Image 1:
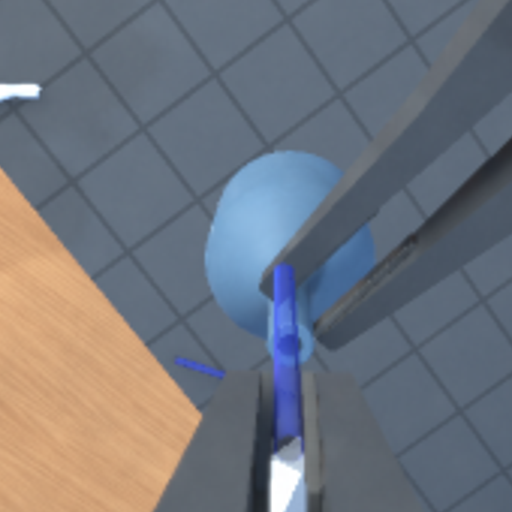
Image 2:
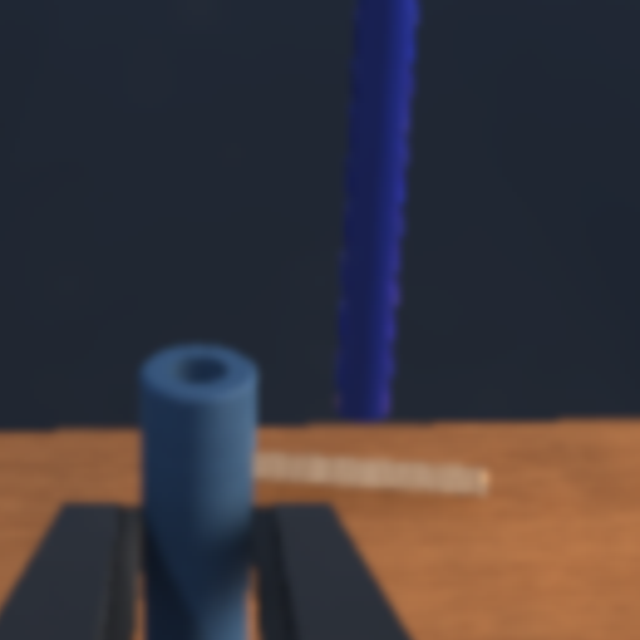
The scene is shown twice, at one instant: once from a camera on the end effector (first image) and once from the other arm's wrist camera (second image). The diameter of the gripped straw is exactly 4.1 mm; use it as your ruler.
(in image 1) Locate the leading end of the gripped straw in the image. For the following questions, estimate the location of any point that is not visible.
[283, 272]

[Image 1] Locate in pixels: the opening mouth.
[290, 345]

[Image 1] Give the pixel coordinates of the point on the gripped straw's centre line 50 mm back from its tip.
[287, 373]

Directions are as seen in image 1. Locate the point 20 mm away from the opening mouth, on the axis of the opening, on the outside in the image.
[290, 385]

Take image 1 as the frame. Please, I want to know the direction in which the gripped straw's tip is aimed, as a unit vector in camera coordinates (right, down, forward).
[-0.01, -0.33, 0.95]

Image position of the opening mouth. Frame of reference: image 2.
[198, 369]

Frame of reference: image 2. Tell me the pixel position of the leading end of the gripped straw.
[361, 409]

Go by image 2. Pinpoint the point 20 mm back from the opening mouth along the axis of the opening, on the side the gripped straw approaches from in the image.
[201, 146]

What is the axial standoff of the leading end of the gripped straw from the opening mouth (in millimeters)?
2.7 mm

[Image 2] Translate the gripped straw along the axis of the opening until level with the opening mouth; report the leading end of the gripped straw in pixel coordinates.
[359, 439]

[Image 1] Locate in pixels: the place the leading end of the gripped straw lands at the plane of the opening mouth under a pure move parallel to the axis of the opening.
[284, 268]

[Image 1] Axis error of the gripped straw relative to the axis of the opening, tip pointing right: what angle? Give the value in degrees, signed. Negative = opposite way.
-1

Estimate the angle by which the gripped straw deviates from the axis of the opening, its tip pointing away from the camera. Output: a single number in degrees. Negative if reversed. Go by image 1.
0

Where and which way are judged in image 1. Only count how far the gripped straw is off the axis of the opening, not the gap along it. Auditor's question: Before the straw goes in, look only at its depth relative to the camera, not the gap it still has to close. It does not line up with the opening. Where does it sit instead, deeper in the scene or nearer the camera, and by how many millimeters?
Nearer the camera, 17.1 mm

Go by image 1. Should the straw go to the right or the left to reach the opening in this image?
The right

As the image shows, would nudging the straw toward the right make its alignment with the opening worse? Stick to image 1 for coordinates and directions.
No
